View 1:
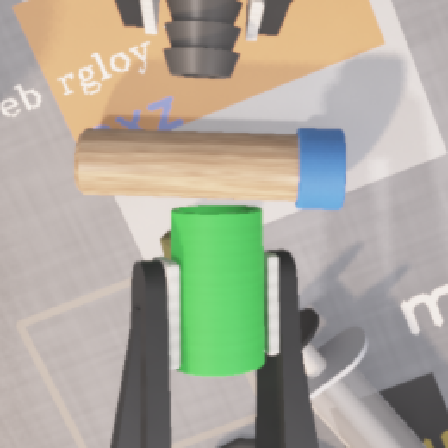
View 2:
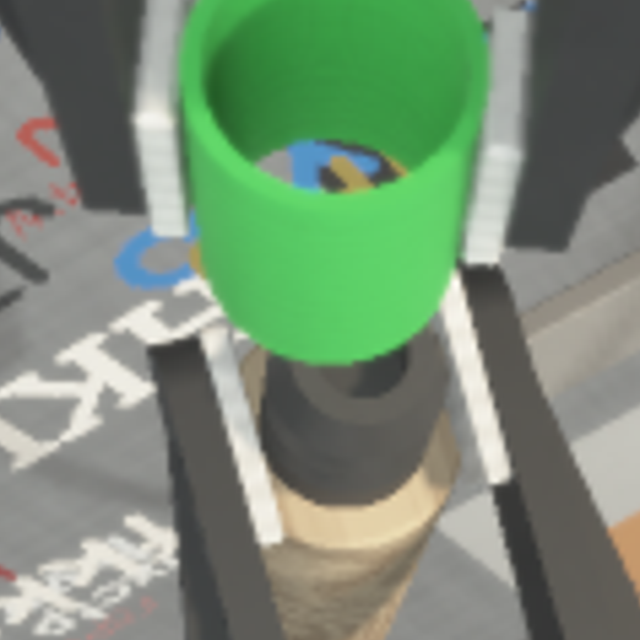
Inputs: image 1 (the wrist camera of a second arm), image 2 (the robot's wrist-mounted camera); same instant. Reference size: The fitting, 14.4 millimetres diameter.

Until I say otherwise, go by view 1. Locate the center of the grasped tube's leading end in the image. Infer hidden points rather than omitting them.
(216, 208)
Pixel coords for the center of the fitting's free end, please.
(200, 76)
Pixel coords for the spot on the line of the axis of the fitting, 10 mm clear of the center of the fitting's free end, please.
(197, 130)
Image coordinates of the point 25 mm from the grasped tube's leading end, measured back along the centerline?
(217, 346)
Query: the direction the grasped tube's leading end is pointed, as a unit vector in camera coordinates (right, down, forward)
[-0.01, -1.00, 0.05]
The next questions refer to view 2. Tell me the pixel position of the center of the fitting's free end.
(362, 354)
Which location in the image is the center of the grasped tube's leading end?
(328, 243)
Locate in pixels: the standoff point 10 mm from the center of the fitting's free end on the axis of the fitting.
(374, 309)
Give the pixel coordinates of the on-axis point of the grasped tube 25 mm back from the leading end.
(335, 87)
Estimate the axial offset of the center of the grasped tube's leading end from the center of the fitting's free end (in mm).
24.2 mm
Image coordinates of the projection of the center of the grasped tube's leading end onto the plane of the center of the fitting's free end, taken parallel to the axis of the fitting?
(305, 361)
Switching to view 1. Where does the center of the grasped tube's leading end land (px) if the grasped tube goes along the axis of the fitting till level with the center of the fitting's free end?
(223, 77)
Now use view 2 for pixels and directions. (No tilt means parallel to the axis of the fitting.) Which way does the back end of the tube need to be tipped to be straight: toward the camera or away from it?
The back end needs to be tipped away from the camera.
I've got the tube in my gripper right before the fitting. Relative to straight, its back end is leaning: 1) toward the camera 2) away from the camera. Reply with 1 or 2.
1
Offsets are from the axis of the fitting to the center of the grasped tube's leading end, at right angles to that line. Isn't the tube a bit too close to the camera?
Yes
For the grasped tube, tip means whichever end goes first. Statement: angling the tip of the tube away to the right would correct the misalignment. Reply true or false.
false
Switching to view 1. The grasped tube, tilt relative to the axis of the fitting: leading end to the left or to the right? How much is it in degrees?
Left, 4°
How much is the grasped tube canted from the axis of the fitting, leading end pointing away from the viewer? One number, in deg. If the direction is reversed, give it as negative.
1
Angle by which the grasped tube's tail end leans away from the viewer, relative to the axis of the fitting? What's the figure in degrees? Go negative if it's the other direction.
-1
